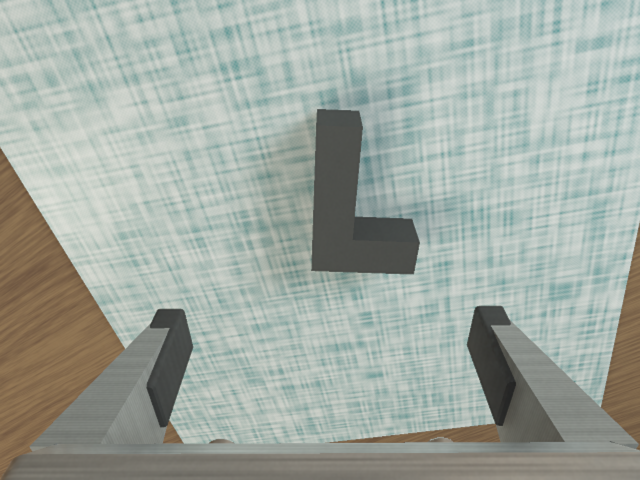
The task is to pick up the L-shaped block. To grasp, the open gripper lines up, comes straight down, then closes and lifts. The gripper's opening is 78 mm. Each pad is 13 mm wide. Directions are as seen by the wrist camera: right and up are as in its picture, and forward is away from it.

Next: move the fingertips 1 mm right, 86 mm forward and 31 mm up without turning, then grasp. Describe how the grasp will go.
The fingers miss it, and close on air.

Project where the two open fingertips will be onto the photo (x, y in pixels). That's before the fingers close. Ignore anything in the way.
(245, 226) and (411, 224)

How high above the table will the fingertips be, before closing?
30 mm

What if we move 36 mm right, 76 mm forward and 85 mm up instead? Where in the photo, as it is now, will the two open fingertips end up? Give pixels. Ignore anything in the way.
(319, 106) and (493, 103)

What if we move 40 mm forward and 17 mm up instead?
(221, 261) and (433, 259)

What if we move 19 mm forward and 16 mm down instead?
(207, 365) and (449, 363)

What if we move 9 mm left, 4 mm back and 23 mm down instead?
(152, 416) and (441, 414)

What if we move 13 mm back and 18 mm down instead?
(174, 411) and (487, 409)

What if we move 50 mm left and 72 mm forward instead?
(123, 296) and (299, 294)

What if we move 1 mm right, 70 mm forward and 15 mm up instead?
(239, 262) and (419, 260)
